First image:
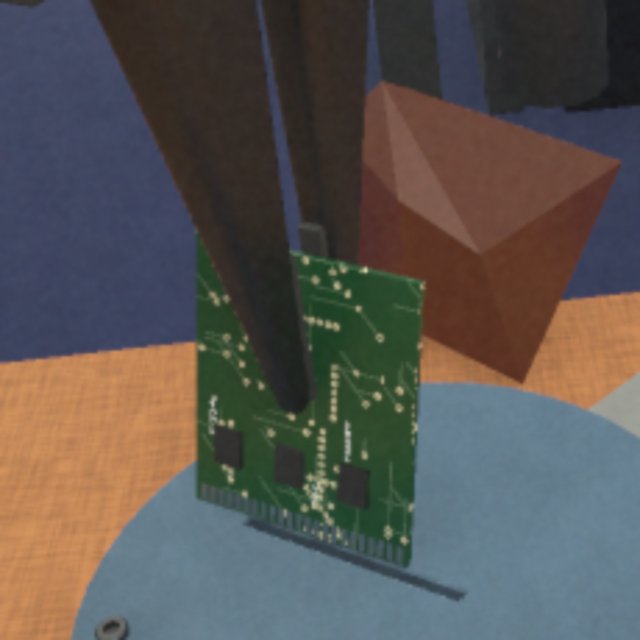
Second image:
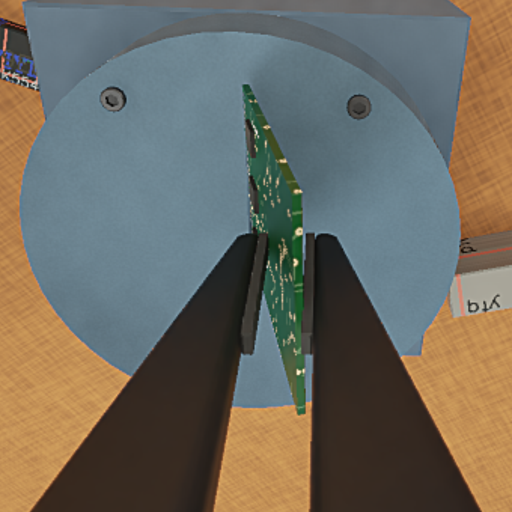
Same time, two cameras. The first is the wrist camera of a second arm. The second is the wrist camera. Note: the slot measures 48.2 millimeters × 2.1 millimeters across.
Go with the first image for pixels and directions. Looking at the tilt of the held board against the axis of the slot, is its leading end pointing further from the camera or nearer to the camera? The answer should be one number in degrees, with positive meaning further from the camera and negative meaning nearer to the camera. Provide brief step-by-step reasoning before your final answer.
If it were straight, the held board would be seen about 47° from end-on
It's seen about 58° from end-on
Its tail end leans 58 - 47 = 11° further from the camera, so its leading end points nearer to the camera
=> -11
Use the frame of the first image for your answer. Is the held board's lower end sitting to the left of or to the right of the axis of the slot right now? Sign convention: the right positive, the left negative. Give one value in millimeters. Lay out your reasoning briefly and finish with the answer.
Leading end at (299,530), slot at (350,556)
Gap along the axis ≈ 2.5 mm
Pushed straight in, it lands at (301,539)
Its miss has a component of 45.6 px to the left
Scale that way ≈ 5.32 px/mm
Offset = 45.6 / 5.32 = 8.6 mm
=> -8.6
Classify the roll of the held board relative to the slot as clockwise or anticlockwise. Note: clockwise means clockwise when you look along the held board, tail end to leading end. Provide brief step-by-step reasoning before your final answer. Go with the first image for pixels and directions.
Across its leading end, its midline runs from (200,497) to (406,565)
Matched to the slot, that would run from (202,495) to (404,567)
So it's rolled about 2° anticlockwise
=> anticlockwise
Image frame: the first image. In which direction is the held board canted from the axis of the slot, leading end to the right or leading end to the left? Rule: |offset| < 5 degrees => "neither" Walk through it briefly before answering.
Leading end at (299,530)
50 mm back along its center line: (305,287)
If it were straight, that would be at (261,318)
The difference has a component of 48.6 px to the right
At about 5.69 px/mm, that's 48.6 / 5.69 = 8.5 mm
Its tail end leans asin(8.5 / 50) = 10° that way, so its leading end points to the left
=> left
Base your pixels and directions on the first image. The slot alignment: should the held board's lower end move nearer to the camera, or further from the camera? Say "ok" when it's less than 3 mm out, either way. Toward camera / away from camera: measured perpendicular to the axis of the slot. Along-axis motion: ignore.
nearer
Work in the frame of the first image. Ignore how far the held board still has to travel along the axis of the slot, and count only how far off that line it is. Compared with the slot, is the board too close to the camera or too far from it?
Too far
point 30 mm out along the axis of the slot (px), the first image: (331,433)
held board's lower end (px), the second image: (251,175)
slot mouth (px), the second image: (253,209)
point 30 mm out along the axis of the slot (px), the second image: (239,274)
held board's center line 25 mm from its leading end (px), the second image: (267,224)
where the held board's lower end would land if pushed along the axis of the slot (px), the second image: (252,171)
